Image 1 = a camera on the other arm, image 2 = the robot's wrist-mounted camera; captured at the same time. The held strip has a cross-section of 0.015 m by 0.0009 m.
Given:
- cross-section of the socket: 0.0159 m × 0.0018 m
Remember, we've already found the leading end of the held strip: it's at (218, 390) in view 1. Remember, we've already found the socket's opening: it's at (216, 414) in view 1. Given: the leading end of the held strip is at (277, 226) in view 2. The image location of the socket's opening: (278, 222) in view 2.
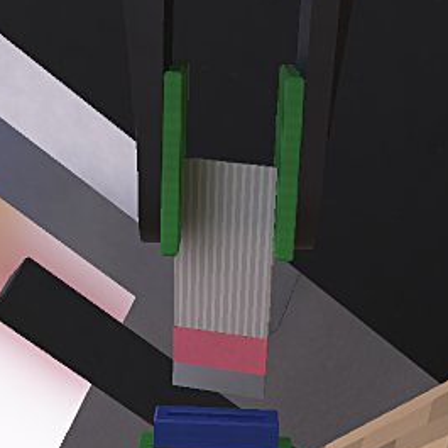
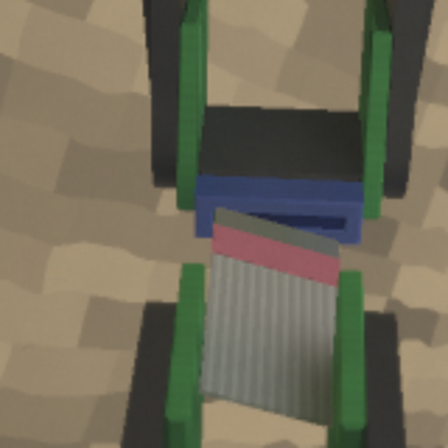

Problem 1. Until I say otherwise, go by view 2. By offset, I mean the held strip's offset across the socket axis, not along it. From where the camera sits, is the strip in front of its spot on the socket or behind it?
in front

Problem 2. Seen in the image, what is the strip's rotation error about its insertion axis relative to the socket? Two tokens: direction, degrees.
clockwise 15

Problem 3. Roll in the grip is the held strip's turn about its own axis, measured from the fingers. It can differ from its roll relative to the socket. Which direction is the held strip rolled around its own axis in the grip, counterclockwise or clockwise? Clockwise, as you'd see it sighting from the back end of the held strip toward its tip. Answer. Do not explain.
clockwise

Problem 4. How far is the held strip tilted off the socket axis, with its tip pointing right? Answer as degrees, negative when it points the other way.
0

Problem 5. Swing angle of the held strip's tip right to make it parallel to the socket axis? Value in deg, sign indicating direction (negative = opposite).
0

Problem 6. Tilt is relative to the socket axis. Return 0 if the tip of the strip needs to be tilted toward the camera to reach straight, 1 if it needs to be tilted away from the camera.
0

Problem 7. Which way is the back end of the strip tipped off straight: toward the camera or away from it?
The back end is tipped toward the camera.
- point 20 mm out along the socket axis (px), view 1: (221, 296)
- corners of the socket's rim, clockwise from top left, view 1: (168, 410), (265, 414), (265, 418), (167, 414)
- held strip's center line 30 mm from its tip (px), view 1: (225, 202)
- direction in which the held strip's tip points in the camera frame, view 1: [-0.04, 0.87, 0.50]
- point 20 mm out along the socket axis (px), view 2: (274, 320)
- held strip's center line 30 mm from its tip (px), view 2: (272, 377)
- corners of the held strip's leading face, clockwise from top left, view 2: (216, 206), (339, 240), (336, 247), (214, 212)
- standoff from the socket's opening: 5.4 mm
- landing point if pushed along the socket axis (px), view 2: (277, 201)
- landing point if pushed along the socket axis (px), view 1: (217, 421)
